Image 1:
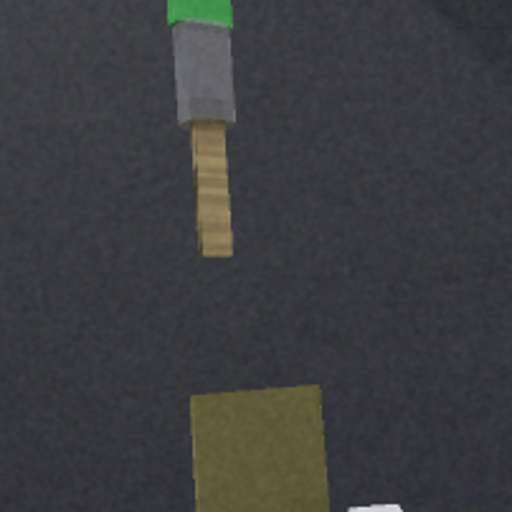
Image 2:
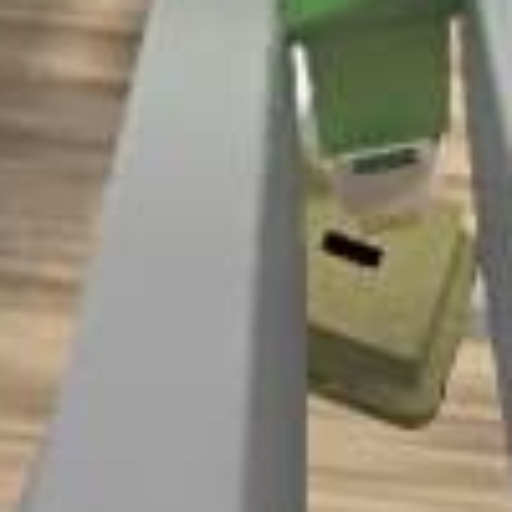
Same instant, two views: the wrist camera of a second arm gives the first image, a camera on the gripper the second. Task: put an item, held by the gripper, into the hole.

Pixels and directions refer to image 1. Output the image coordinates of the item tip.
[216, 256]
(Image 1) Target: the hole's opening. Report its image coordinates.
[255, 393]
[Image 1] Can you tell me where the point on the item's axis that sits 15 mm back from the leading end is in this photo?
[207, 119]
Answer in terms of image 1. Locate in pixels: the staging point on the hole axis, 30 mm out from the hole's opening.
[235, 113]
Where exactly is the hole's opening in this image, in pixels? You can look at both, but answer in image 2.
[351, 250]
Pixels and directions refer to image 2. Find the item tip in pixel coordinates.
[390, 225]
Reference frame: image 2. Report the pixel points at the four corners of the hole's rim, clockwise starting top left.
[326, 228], [385, 250], [377, 271], [318, 250]
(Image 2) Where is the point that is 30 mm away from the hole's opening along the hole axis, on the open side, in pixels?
[336, 147]
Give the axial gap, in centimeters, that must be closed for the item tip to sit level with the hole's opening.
1.46 cm
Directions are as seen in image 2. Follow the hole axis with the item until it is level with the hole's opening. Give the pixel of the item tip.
[393, 269]
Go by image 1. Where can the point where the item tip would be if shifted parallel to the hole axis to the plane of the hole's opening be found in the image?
[225, 395]
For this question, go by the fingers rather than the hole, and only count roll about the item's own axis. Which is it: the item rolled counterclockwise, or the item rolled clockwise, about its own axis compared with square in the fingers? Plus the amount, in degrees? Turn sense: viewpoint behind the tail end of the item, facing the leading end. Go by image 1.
4° counterclockwise
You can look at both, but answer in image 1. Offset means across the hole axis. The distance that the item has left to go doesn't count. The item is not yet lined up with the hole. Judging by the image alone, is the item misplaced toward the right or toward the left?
Toward the left
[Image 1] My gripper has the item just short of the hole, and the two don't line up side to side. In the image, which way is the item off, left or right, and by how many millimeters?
Left, 3.1 mm
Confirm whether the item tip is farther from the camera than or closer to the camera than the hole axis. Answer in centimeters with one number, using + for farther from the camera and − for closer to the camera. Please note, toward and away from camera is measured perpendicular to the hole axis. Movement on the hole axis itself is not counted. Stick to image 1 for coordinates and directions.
0.03
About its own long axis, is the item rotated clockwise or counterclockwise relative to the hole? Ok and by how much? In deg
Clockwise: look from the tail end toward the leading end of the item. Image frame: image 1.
29° counterclockwise
